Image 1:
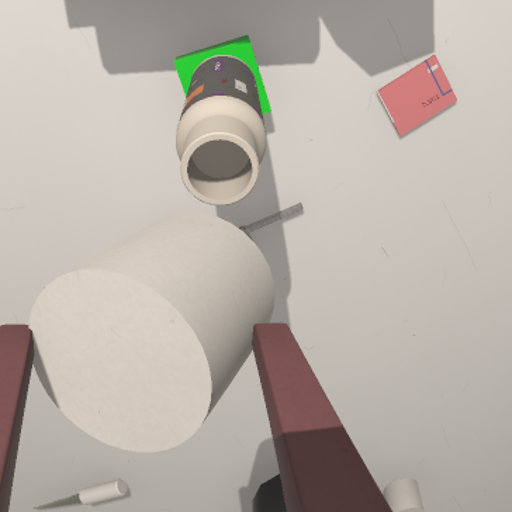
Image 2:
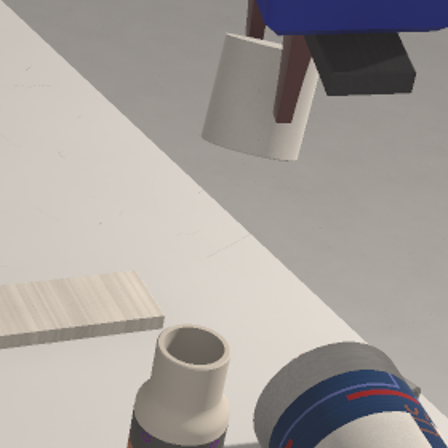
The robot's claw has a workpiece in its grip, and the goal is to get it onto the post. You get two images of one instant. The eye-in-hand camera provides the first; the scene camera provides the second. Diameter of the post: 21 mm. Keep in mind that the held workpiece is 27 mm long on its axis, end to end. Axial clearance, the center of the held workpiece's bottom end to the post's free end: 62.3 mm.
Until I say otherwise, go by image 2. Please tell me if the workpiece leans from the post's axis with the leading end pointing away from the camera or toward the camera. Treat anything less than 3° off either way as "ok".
Toward

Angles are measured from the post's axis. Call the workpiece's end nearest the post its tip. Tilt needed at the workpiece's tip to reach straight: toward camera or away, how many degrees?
Away, 21.5°

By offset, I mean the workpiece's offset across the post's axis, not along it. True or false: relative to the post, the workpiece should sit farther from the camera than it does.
False

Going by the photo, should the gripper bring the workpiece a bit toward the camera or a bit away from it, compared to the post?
A bit toward the camera, 3.9 mm.
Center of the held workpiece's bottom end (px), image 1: (198, 288)
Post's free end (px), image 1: (219, 170)
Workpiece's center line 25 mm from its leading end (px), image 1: (120, 359)
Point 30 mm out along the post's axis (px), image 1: (216, 223)
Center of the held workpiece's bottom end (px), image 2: (248, 148)
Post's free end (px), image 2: (194, 345)
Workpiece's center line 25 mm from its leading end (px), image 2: (272, 53)
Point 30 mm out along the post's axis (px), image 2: (211, 256)
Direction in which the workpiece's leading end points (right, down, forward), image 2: [-0.23, 0.95, 0.22]
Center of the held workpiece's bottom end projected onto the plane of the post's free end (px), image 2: (210, 340)
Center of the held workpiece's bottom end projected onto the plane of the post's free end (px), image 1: (211, 151)

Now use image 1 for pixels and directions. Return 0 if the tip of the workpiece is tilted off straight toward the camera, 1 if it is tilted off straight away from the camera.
1

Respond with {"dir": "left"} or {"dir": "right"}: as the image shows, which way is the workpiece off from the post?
{"dir": "left"}

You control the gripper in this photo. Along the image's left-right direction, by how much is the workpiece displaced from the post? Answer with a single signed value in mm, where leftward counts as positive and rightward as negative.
+2.4 mm
